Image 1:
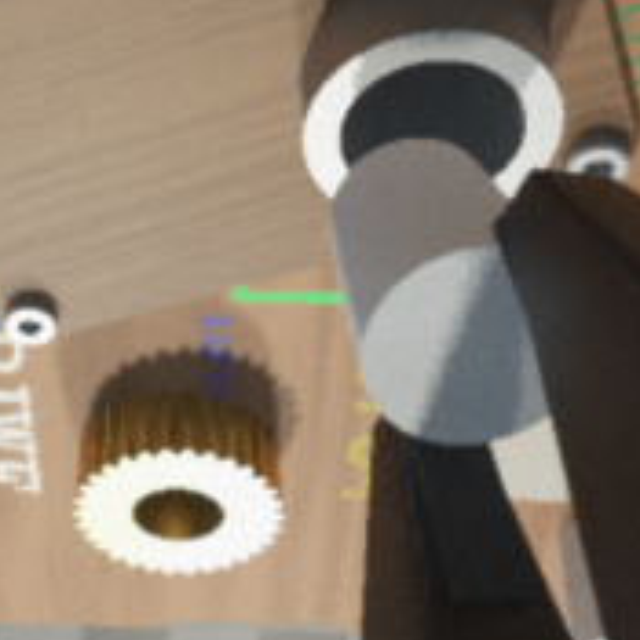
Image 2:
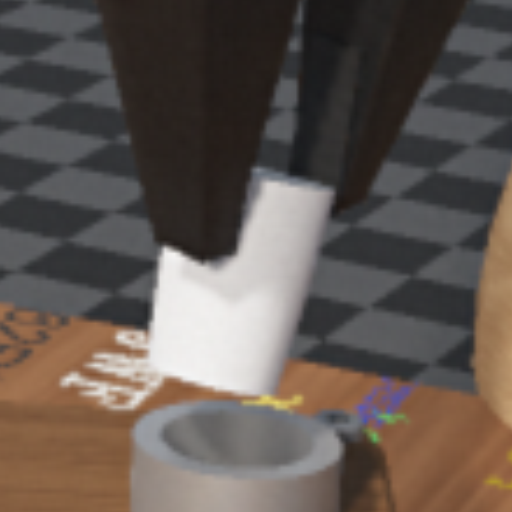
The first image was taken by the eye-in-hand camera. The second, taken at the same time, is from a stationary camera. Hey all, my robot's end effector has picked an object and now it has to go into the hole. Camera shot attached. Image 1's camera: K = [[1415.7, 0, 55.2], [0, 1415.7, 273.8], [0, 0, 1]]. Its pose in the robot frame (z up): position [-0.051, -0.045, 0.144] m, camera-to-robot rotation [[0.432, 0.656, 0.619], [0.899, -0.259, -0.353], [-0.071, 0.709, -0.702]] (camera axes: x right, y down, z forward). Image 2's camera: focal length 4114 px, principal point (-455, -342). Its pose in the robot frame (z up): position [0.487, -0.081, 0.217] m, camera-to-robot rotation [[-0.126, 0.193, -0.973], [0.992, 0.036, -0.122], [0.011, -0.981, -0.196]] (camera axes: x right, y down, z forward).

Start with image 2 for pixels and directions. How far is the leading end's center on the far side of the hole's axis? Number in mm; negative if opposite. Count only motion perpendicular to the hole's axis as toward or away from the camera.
-2

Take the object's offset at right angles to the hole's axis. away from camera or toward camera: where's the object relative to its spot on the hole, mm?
toward camera, 2 mm

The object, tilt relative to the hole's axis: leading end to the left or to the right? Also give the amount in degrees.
10° left

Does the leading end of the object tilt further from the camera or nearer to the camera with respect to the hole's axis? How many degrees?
14° nearer

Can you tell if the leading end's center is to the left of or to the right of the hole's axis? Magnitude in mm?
3 mm left

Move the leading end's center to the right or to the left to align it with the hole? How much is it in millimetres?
3 mm right
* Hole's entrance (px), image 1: (431, 134)
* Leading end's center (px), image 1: (410, 212)
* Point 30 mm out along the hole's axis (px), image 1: (475, 377)
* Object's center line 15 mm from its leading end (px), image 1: (449, 292)
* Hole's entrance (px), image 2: (237, 439)
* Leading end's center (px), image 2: (211, 378)
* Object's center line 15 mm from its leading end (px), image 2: (240, 249)
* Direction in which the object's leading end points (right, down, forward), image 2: [-0.22, 0.97, -0.02]
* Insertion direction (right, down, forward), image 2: [-0.01, 0.98, 0.20]
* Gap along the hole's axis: 8 mm
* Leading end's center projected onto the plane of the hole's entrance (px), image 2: (208, 443)
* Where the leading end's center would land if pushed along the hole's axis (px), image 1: (401, 157)

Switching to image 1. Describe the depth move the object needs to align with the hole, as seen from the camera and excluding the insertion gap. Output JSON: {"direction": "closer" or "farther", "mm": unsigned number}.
{"direction": "closer", "mm": 2}

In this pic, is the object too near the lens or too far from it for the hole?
Too far
